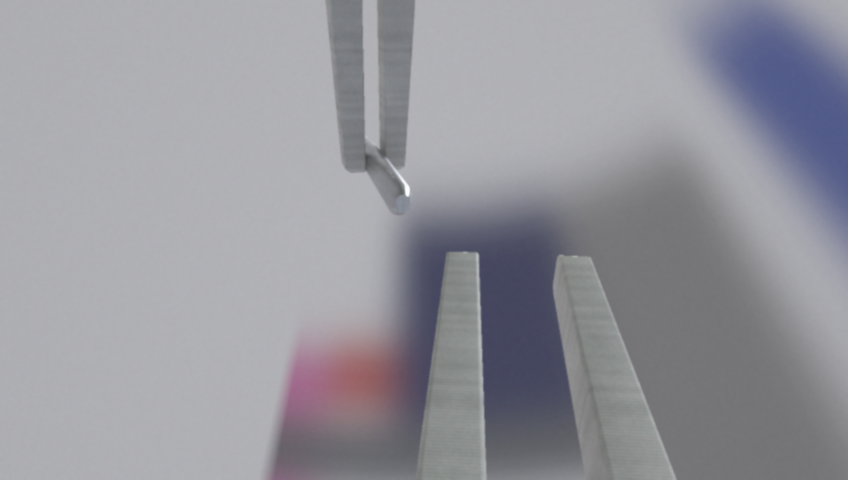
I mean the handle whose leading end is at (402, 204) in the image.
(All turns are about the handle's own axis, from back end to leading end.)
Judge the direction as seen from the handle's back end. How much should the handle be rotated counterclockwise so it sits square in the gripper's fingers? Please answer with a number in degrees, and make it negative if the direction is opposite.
-4

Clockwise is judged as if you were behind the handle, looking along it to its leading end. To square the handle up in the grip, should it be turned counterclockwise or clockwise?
Clockwise

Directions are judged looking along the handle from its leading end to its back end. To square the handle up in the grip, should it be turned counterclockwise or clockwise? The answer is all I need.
Counterclockwise
